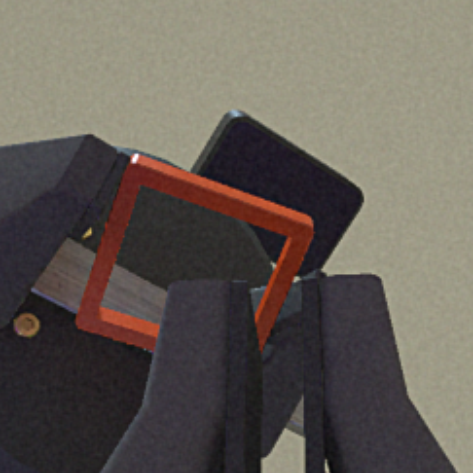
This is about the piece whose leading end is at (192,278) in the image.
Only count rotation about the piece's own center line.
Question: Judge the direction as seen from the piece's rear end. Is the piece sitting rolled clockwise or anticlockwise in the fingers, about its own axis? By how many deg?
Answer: 13° clockwise
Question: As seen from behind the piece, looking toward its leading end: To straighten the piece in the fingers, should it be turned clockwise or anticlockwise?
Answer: Anticlockwise
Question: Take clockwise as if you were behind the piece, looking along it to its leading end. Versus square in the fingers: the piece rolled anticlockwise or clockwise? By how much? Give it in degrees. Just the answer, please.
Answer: 13° clockwise
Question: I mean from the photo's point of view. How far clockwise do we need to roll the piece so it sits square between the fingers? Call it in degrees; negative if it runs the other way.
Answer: 13
